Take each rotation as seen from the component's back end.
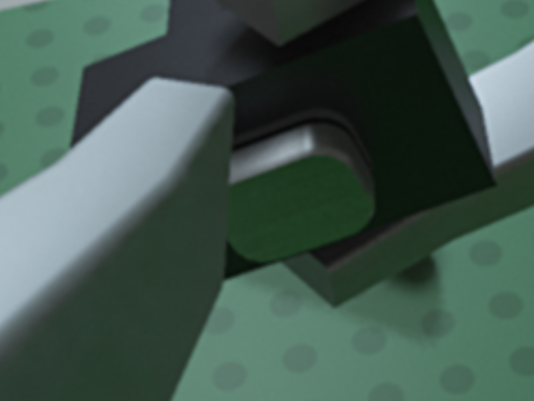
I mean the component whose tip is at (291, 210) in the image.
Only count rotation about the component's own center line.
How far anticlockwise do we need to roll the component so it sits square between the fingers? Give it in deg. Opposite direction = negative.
+16
